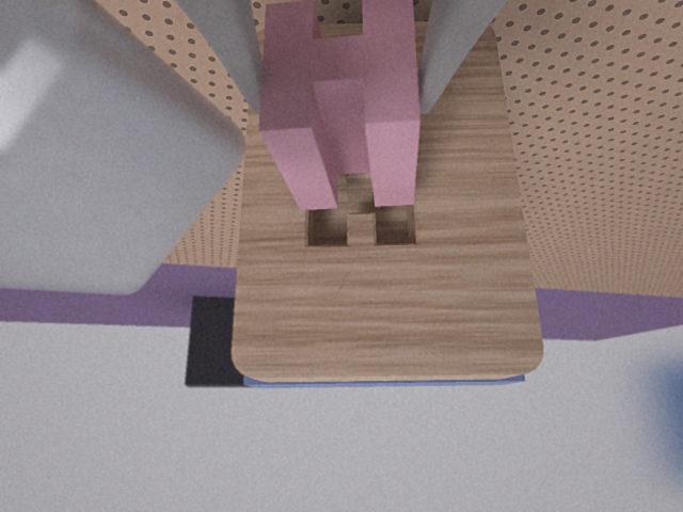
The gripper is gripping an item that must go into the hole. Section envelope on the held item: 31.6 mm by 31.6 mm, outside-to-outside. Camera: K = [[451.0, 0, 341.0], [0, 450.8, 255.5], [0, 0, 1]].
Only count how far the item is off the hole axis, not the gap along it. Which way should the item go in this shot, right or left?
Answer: It should go right.

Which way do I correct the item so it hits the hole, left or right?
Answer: right

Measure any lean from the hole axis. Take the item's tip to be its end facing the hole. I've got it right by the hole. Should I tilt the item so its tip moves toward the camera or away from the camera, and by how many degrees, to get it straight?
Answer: Tip toward the camera, 2°

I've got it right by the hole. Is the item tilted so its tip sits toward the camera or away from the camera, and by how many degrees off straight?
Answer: Tip away from the camera, 2°

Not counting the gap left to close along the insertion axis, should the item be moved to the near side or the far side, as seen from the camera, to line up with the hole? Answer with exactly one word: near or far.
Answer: near

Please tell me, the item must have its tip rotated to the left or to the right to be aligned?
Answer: To the left.

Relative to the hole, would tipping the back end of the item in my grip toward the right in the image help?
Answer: Yes
